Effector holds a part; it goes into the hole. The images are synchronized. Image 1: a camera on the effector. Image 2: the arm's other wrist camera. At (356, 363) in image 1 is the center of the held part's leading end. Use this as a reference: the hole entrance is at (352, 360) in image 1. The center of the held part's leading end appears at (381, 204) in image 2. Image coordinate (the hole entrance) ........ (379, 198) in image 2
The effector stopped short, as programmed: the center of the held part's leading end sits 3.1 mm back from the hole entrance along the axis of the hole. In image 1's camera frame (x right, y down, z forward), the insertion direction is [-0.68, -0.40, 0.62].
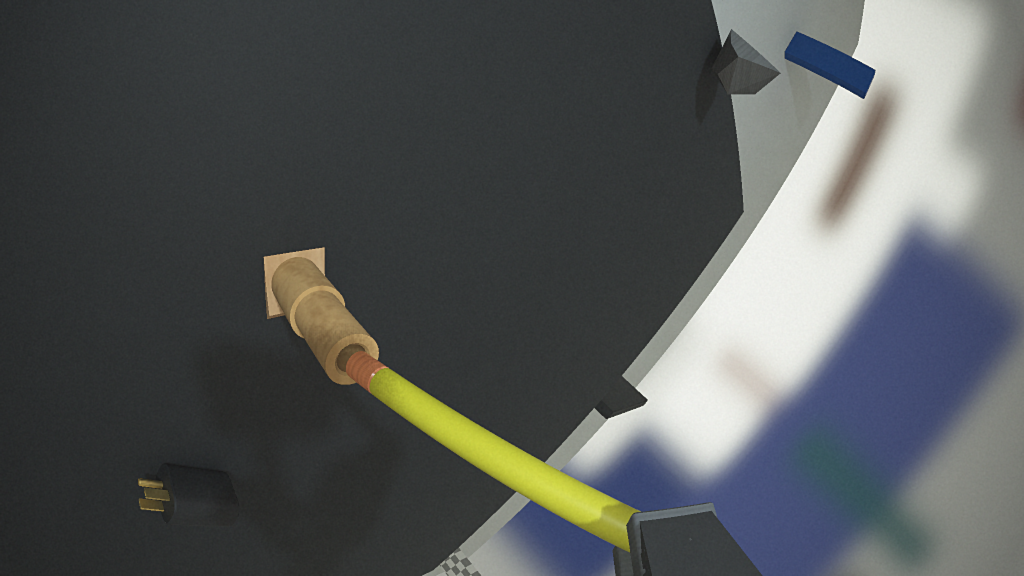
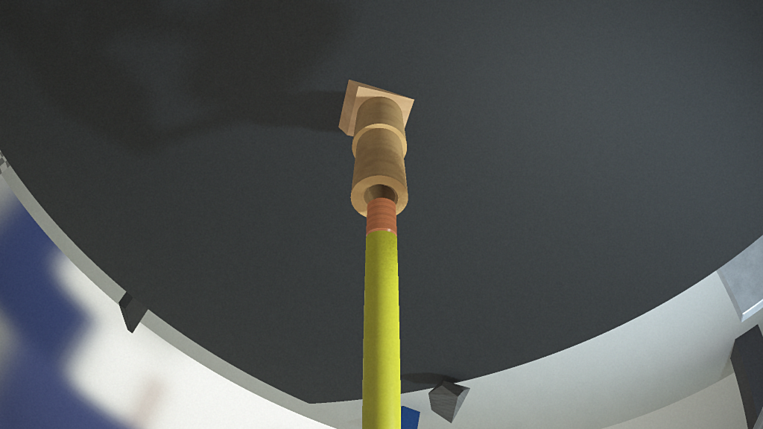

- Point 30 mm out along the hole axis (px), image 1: (396, 414)
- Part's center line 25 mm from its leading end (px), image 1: (406, 399)
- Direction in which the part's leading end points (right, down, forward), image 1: [-0.81, -0.32, 0.49]
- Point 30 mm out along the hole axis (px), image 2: (379, 267)
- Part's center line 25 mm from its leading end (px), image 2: (381, 271)
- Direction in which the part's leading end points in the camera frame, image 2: [0.00, -0.82, 0.58]
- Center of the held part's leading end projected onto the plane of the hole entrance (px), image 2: (381, 198)
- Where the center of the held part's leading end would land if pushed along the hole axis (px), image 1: (352, 358)

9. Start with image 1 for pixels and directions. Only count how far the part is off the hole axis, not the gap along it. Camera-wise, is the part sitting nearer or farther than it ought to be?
nearer

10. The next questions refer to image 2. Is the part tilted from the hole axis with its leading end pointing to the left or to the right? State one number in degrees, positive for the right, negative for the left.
0
